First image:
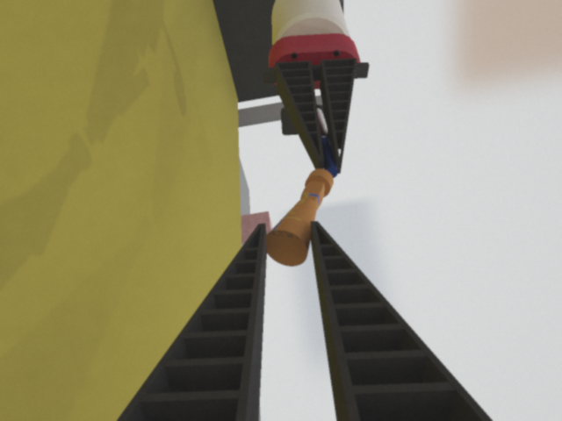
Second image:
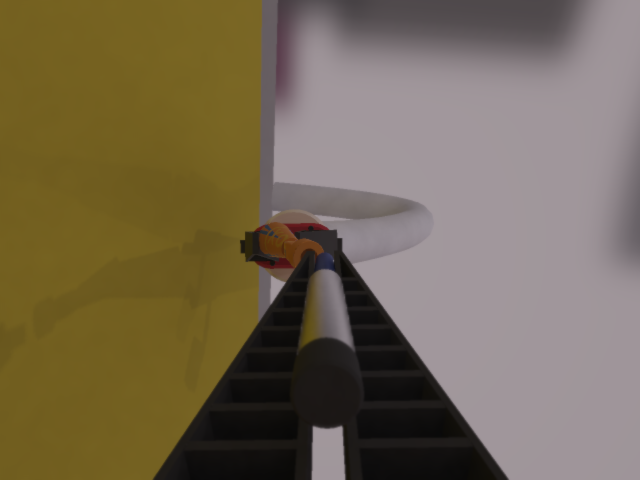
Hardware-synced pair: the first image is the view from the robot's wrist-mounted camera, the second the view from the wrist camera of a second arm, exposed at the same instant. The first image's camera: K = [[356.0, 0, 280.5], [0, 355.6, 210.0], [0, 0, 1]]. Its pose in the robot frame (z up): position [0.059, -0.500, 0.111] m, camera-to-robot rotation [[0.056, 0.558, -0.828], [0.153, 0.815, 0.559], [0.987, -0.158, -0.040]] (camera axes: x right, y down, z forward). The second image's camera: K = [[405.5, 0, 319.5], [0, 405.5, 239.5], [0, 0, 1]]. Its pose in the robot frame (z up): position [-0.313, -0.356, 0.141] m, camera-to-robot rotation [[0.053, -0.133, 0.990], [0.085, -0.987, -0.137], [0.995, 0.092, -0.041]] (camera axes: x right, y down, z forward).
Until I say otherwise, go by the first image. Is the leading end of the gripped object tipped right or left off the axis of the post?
Right
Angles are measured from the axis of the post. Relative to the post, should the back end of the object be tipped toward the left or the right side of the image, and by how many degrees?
Toward the right side, 20 degrees
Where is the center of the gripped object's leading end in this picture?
[321, 180]
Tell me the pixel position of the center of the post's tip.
[331, 173]
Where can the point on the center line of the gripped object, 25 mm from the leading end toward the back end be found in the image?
[309, 201]
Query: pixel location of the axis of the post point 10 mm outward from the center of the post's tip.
[333, 181]
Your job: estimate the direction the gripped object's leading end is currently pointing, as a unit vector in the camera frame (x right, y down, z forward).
[0.34, -0.55, 0.76]
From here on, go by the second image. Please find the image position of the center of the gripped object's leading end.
[309, 257]
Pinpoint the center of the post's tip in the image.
[324, 261]
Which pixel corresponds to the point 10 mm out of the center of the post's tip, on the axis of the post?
[324, 257]
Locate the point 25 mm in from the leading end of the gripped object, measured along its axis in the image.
[293, 249]
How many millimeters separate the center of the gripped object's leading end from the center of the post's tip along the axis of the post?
7 mm
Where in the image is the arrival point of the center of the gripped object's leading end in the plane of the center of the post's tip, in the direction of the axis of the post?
[308, 260]
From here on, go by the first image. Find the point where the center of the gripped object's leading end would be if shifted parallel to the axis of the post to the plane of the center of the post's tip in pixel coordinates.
[319, 174]
